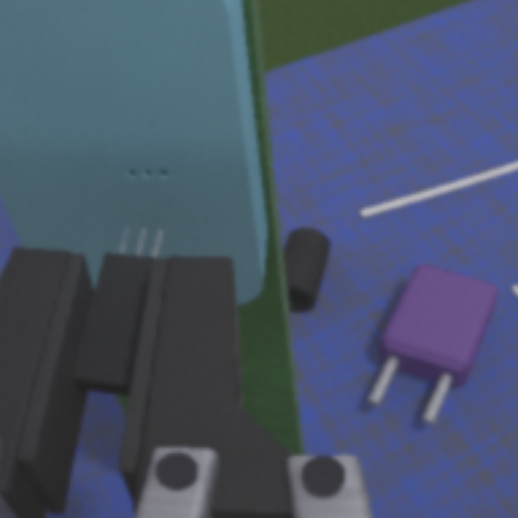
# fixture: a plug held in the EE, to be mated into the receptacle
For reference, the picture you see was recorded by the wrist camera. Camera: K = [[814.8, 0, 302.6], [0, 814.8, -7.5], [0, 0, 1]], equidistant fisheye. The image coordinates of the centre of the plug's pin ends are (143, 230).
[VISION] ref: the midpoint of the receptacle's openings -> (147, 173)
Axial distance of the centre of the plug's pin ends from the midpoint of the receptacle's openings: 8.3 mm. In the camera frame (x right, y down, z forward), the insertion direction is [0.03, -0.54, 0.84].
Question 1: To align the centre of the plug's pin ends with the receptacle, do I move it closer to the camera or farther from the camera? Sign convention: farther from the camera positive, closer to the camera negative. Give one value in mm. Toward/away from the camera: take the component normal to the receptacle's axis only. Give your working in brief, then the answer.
Tip at (143, 230), receptacle at (147, 173)
Gap along the axis ≈ 8.3 mm
Pushed straight in, it lands at (152, 190)
Its miss has a component of 15.3 px farther from the camera
Scale that way ≈ 4.32 px/mm
Offset = 15.3 / 4.32 = 3.5 mm
So: -3.5
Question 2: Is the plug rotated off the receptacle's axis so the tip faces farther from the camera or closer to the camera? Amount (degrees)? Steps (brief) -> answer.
If it were straight, the plug would be seen about 51° from end-on
It's seen about 55° from end-on
Its tail end leans 55 - 51 = 4° farther from the camera, so its tip points closer to the camera
So: 4° closer
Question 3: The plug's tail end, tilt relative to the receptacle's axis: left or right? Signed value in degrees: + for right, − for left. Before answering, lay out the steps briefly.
Tip at (143, 230)
20 mm back along its center line: (115, 346)
If it were straight, that would be at (119, 342)
The difference has a component of 2.4 px left
At about 7.53 px/mm, that's 2.4 / 7.53 = 0.3 mm
Its tail end leans asin(0.3 / 20) = 1° that way, so its tip points right
So: -1
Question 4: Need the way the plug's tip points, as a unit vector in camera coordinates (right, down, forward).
[0.06, -0.59, 0.80]
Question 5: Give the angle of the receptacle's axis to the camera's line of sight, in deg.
47
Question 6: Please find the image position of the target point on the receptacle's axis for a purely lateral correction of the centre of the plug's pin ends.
(137, 213)
